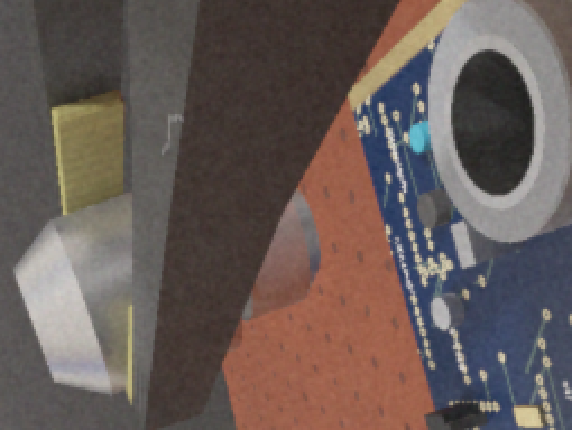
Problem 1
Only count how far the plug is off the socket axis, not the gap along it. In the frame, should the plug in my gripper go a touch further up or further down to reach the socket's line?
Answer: up
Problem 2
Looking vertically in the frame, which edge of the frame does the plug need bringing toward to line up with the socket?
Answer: The top edge
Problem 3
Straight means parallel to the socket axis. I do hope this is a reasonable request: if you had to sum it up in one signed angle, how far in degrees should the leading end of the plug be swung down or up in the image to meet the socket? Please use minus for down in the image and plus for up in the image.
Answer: -2°
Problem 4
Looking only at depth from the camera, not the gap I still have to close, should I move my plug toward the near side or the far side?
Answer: Toward the near side.
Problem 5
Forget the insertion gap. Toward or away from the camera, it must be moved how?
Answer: Toward the camera
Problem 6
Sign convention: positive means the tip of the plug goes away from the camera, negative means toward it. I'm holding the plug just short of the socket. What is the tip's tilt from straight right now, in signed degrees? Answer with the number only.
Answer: -2
